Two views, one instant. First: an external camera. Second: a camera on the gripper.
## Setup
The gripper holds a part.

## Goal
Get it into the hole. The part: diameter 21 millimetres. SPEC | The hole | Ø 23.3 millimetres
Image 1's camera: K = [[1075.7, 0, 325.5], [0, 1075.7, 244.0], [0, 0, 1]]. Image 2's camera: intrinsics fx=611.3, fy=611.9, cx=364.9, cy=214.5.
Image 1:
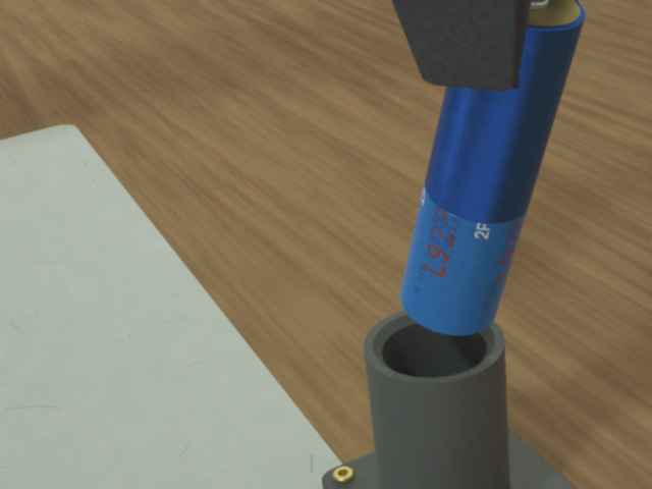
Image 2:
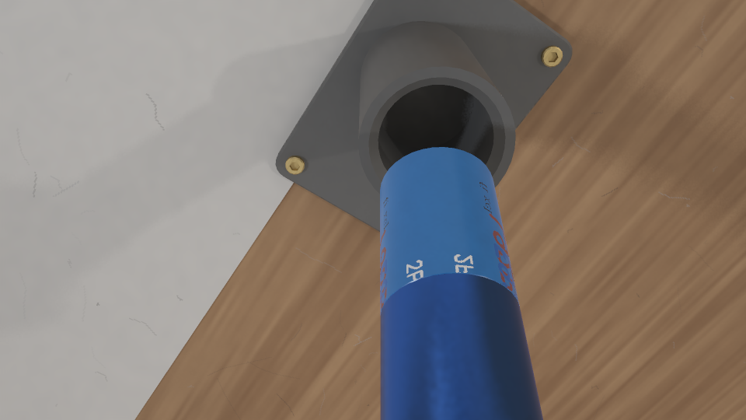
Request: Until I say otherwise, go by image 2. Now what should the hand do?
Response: Tilt the part's rear end 6 degrees right and 16 degrees closer to the camera, pivoting on its tip. Shift the part 2.3 mm right and 4.2 mm closer to the camera. Then slide it straight in.
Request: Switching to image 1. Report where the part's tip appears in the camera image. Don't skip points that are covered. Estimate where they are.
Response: (447, 303)
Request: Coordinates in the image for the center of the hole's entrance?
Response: (433, 342)
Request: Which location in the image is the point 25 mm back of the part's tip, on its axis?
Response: (472, 209)
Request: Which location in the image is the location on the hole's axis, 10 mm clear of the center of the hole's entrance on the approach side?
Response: (430, 303)
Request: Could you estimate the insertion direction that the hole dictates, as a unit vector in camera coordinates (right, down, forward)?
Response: [0.11, 0.88, 0.47]
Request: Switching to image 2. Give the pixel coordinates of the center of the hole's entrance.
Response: (436, 145)
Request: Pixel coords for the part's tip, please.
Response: (436, 191)
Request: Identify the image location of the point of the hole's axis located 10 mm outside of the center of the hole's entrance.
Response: (442, 164)
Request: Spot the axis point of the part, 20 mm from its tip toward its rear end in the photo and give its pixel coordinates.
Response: (444, 272)
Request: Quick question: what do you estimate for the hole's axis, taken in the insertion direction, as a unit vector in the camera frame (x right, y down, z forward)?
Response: [0.00, -0.46, 0.89]
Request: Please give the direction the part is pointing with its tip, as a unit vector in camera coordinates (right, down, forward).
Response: [0.02, -0.69, 0.72]
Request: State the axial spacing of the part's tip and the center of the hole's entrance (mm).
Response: 11.6
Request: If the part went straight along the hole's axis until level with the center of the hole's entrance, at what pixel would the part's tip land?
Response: (430, 166)
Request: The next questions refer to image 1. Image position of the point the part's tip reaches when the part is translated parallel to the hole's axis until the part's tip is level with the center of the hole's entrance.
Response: (450, 348)
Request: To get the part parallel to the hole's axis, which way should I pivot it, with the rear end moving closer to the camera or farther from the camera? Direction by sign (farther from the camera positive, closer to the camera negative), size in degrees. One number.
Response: 9
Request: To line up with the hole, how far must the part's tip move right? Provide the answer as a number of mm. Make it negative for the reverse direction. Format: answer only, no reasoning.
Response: -3.7
